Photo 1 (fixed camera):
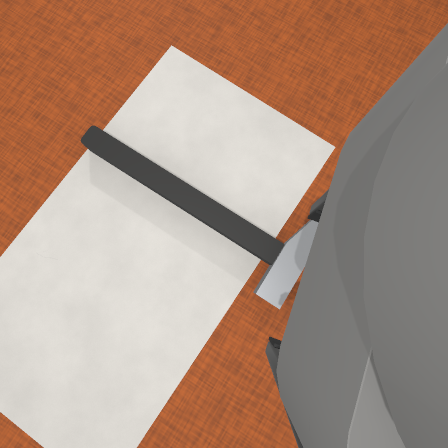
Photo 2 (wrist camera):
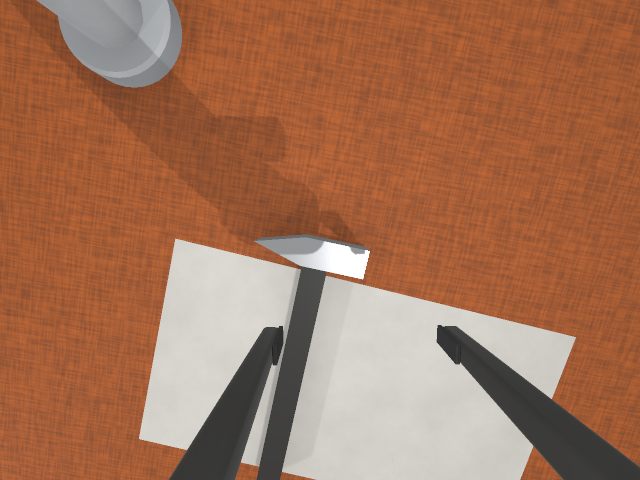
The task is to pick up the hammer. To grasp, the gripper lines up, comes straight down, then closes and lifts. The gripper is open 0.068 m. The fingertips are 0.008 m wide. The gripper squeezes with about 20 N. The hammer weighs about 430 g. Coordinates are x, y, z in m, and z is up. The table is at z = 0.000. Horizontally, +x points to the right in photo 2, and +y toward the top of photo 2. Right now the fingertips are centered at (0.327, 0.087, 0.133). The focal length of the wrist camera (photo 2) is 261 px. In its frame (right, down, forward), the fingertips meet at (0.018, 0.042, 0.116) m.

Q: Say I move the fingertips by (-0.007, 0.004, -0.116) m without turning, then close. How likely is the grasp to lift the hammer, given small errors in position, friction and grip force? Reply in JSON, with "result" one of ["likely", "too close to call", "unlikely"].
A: {"result": "too close to call"}

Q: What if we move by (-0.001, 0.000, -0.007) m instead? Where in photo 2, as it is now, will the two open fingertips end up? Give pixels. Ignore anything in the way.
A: (282, 327) and (427, 326)

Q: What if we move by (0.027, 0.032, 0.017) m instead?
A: (349, 273) and (535, 271)

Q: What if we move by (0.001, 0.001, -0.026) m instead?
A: (292, 308) and (418, 307)

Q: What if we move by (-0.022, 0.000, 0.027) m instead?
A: (209, 371) and (407, 370)
